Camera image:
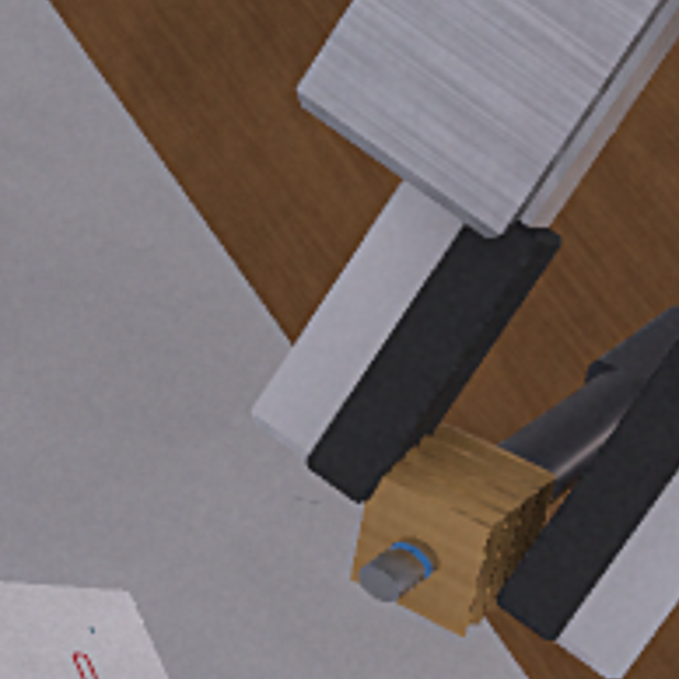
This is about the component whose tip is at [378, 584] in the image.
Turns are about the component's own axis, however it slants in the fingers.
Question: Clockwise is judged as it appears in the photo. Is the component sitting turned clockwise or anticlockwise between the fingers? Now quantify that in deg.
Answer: Anticlockwise, 17°
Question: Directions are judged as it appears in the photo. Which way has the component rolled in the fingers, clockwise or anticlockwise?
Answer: Anticlockwise
